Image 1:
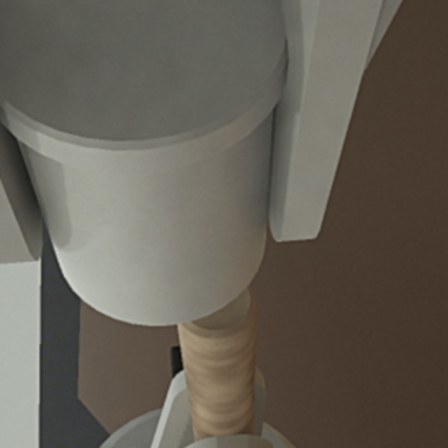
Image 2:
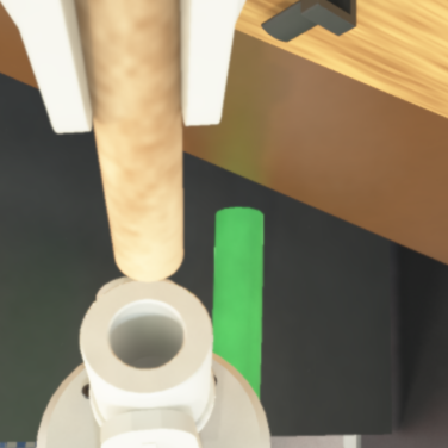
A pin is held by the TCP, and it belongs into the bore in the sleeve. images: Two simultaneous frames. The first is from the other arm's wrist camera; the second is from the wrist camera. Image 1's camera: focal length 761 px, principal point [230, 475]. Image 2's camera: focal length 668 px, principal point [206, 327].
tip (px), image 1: [215, 300]
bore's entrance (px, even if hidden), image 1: [161, 238]
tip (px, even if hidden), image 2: [149, 256]
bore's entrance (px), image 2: [146, 333]
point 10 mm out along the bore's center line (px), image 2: [143, 310]
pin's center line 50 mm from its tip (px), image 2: [130, 27]
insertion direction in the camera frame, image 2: [-0.02, 0.48, 0.88]
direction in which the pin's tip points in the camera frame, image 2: [-0.02, 0.49, 0.87]
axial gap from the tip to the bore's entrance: 18 mm
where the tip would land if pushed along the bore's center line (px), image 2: [153, 304]
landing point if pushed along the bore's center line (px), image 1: [212, 222]

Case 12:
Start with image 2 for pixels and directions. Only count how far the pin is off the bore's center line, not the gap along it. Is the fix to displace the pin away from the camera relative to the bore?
No

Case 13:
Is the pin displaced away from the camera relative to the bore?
Yes

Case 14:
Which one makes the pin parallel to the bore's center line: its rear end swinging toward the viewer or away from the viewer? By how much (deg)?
toward, 1 deg

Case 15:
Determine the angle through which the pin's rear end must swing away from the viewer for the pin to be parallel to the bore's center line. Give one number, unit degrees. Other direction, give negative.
-1

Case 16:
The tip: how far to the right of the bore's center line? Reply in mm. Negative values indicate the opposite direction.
2

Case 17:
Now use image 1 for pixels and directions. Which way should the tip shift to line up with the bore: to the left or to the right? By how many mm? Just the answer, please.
left, 7 mm

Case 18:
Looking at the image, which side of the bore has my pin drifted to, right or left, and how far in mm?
Right, 7 mm
